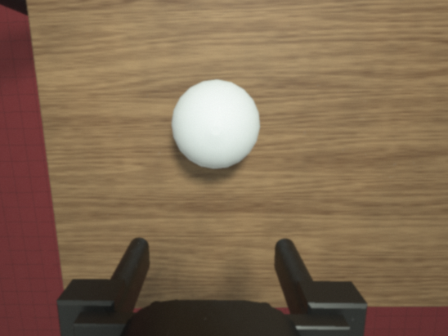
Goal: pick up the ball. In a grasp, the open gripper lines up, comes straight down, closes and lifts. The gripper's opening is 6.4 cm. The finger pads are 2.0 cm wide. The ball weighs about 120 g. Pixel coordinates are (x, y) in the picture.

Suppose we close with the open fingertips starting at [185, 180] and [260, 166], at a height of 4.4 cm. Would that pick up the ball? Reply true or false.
false
